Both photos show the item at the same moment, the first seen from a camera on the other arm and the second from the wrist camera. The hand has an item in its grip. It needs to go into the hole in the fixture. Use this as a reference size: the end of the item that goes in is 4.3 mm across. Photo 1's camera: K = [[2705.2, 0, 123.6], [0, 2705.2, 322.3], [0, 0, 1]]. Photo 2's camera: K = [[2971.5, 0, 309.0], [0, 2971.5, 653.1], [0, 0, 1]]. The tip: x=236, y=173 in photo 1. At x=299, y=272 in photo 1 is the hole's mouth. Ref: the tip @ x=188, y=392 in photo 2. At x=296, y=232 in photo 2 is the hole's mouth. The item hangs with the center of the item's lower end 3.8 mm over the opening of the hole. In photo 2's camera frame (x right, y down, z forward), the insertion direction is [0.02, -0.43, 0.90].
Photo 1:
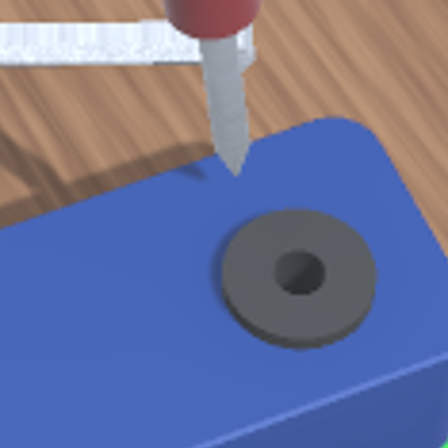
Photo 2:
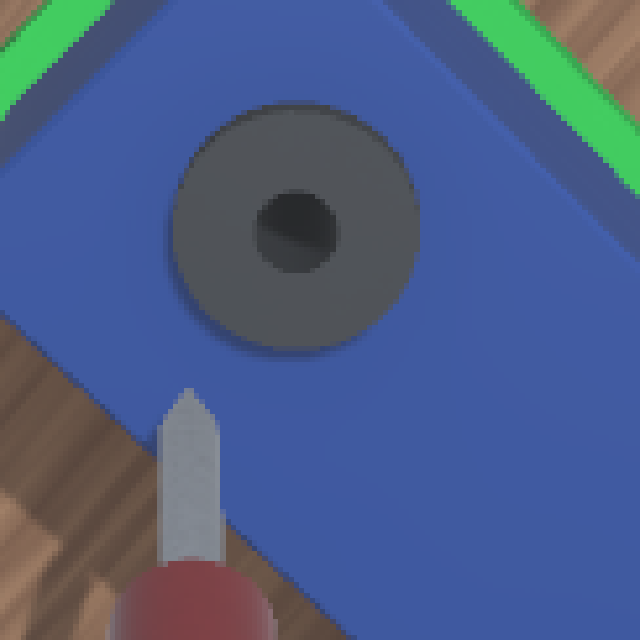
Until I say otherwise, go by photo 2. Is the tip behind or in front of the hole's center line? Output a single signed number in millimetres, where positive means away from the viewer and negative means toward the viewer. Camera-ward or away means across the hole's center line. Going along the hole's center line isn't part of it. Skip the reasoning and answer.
11.8

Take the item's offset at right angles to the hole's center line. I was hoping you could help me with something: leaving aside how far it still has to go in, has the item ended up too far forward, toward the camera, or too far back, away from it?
back

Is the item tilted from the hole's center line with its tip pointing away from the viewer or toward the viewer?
toward

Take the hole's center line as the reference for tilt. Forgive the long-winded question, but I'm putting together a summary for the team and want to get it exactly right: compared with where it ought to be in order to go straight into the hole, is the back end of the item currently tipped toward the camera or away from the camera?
Away

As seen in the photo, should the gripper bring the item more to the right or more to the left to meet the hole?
It should bring it more to the right.

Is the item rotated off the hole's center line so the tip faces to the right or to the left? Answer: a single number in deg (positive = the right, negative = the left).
-4

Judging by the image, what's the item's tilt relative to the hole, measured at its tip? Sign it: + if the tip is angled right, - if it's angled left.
-4°
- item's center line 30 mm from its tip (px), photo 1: x=215, y=20
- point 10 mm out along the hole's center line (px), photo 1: x=305, y=225
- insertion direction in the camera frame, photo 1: [-0.01, 0.52, 0.85]
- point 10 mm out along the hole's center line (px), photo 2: x=293, y=276
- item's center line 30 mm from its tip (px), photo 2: x=191, y=603
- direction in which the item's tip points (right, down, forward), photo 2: [-0.04, -0.53, 0.85]
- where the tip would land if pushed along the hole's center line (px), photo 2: x=191, y=374
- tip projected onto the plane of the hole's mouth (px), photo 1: x=234, y=192

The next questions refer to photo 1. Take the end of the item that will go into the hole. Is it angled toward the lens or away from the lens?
Away from the lens

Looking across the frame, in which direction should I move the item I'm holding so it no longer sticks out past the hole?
To the right.

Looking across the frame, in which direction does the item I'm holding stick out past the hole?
To the left.
